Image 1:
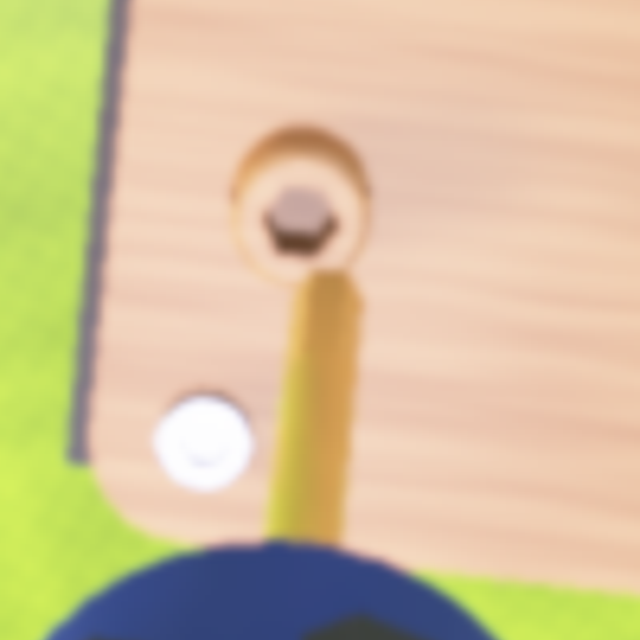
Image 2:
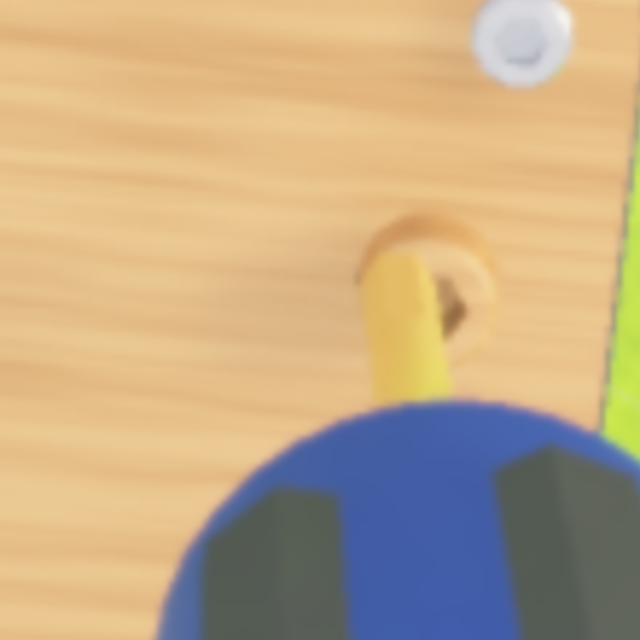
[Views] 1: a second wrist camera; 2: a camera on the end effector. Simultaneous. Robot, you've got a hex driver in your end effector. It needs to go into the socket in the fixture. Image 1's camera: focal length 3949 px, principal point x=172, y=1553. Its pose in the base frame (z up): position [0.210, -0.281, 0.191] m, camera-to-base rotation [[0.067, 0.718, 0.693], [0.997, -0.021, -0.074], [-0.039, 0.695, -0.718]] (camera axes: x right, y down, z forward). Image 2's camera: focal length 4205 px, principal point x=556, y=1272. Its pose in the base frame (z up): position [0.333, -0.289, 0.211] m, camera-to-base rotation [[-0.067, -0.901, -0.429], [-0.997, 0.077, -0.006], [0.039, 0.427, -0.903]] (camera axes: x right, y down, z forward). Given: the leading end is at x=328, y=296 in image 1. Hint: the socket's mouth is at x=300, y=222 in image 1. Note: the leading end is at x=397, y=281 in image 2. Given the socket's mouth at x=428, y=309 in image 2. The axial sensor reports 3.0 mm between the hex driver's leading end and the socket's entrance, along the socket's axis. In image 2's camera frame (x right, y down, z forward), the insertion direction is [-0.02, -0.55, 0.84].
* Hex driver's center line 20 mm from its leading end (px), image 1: x=309, y=483
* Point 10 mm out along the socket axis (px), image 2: x=427, y=390
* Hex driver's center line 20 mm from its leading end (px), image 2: x=416, y=428
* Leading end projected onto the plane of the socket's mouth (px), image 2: x=398, y=258
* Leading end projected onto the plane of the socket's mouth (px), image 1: x=328, y=274
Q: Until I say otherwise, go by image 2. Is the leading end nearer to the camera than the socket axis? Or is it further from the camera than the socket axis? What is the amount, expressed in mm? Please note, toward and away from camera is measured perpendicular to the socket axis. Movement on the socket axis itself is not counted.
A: 2 mm nearer
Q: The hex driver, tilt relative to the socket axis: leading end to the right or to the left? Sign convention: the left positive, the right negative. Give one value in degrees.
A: +3
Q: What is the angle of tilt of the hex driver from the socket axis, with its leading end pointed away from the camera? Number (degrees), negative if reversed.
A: +3
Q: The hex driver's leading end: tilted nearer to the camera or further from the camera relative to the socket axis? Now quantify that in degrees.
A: 3° further
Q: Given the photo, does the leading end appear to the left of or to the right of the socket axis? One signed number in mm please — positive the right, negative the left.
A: -1
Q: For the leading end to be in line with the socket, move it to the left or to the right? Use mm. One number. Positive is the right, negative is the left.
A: +1
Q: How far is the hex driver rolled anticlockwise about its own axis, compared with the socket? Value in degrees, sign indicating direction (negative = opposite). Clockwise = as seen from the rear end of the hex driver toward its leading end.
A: +6
